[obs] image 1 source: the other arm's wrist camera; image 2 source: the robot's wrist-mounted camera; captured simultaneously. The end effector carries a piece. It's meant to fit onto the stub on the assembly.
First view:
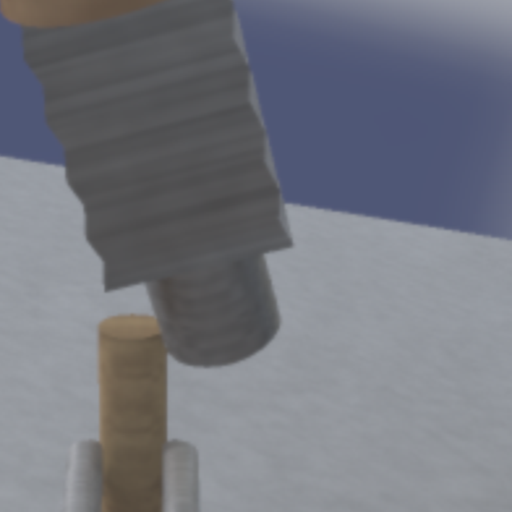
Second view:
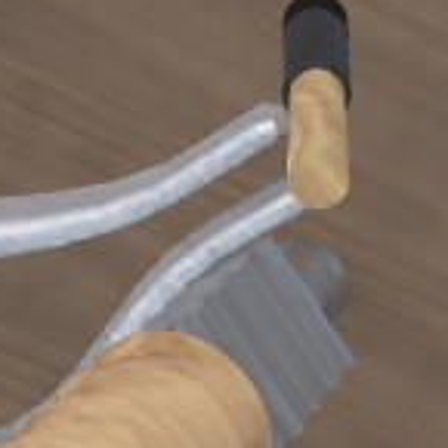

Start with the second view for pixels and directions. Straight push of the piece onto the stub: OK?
No. Tilt the piece's back end 20° right and 4° farther from the camera, pivoting on its leading end. Move the piece 1.8 mm right and 12.4 mm closer to the camera. Then push it straight on.
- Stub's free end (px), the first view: (132, 326)
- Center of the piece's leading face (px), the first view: (222, 332)
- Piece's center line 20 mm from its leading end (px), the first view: (171, 155)
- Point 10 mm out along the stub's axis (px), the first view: (131, 234)
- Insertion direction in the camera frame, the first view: [0.01, 0.95, 0.32]
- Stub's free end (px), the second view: (318, 180)
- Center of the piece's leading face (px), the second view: (304, 284)
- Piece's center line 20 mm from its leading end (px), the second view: (241, 352)
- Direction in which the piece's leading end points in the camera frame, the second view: [0.43, -0.36, 0.83]
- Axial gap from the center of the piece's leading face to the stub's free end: 2.6 mm
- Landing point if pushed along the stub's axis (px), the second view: (304, 275)
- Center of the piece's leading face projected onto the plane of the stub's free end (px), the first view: (222, 357)

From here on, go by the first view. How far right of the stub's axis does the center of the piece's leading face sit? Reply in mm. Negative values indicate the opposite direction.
9.2

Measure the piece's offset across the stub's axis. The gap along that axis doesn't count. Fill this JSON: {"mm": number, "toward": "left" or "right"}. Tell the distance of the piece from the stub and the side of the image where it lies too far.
{"mm": 9.2, "toward": "right"}
